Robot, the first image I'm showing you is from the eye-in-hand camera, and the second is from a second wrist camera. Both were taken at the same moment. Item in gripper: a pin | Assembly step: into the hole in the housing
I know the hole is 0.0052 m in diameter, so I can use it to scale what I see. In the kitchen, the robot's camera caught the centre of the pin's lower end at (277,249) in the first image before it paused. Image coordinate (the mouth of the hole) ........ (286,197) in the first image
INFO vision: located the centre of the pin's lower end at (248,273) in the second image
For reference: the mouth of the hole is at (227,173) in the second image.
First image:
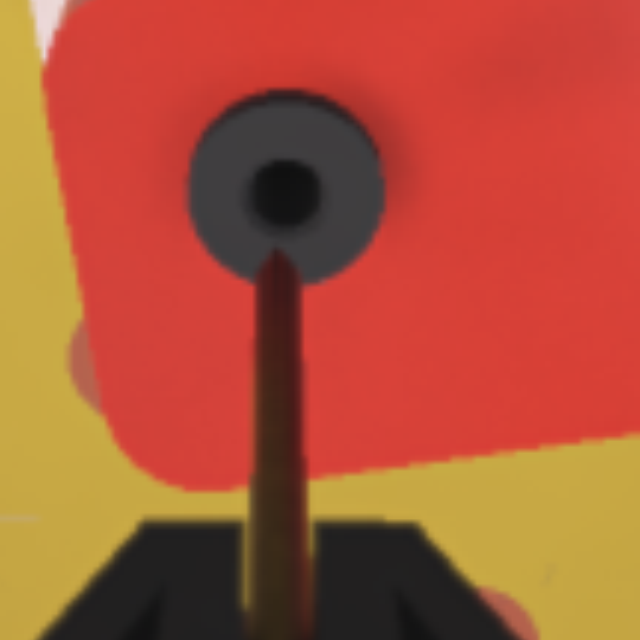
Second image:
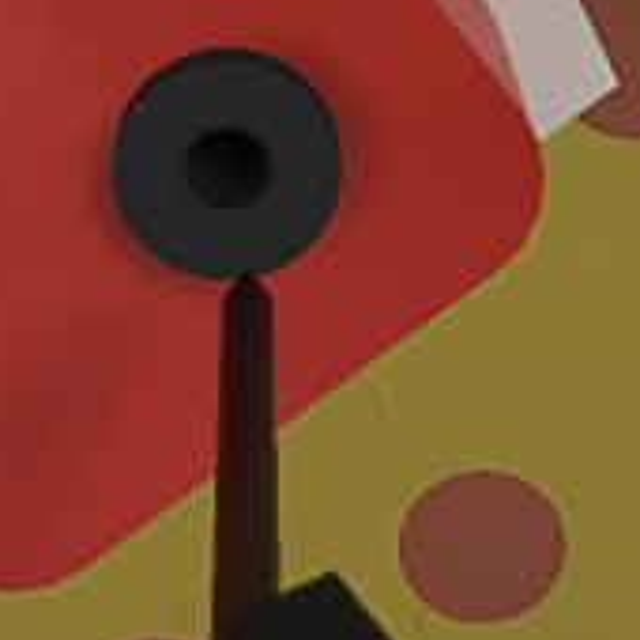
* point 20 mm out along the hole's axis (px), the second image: (222,319)
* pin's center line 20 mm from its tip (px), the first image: (278,411)
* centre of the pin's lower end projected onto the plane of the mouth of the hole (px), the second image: (248,190)

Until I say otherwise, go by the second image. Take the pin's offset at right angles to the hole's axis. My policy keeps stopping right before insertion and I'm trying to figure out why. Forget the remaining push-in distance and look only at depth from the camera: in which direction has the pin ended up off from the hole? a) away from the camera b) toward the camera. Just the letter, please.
a
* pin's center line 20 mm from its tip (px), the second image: (246,454)
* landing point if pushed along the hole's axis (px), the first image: (277,175)

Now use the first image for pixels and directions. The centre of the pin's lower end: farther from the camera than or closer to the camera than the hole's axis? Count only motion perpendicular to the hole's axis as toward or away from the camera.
closer

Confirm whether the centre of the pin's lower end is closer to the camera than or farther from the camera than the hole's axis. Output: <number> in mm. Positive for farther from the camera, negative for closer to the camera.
-1.6
